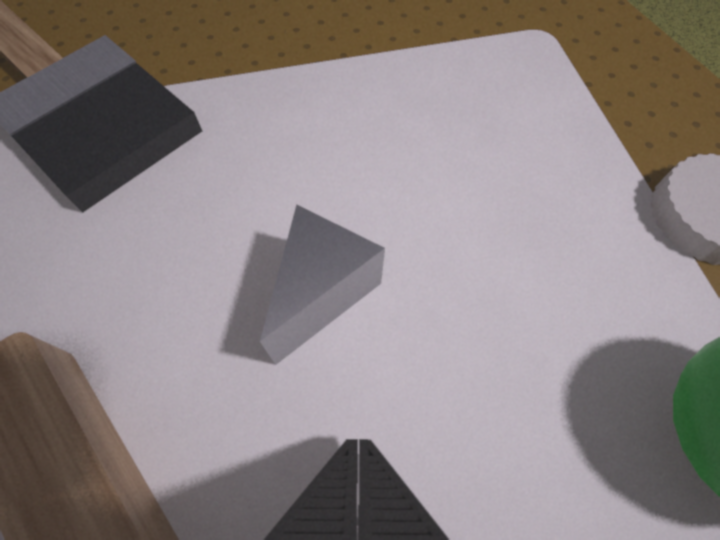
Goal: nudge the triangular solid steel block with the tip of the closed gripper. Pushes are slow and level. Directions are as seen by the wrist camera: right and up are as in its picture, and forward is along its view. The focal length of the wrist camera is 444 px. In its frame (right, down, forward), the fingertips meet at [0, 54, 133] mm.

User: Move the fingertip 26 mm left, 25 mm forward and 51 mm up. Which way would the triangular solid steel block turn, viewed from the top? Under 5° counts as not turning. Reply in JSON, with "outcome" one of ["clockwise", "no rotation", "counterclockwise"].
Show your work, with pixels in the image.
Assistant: The push goes from [358, 450] to [286, 280].
In the image, it goes mostly up.
The center of mass is at [318, 279].
The push's line passes left of the center of mass.
Pushing up, left of the center of mass, turns it clockwise.
Answer: {"outcome": "clockwise"}

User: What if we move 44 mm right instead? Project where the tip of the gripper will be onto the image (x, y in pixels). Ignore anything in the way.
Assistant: [503, 450]

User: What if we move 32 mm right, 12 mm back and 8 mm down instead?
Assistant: [475, 496]

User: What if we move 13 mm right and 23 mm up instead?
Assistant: [402, 373]
